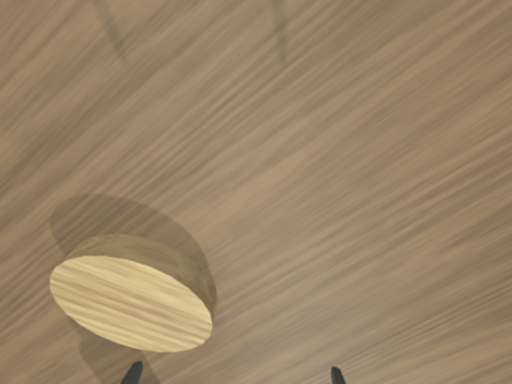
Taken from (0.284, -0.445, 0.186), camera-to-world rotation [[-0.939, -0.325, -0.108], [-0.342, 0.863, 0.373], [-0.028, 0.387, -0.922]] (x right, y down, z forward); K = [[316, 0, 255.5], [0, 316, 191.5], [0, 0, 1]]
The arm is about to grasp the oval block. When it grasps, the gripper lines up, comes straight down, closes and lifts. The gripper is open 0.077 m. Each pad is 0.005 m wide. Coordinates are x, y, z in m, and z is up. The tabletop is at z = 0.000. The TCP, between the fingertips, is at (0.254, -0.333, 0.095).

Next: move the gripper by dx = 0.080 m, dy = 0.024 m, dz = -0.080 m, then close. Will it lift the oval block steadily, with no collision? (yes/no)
no

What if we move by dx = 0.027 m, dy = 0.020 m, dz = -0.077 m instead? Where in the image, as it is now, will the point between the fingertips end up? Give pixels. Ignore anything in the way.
(197, 269)

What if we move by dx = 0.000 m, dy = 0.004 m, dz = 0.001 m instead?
(233, 375)
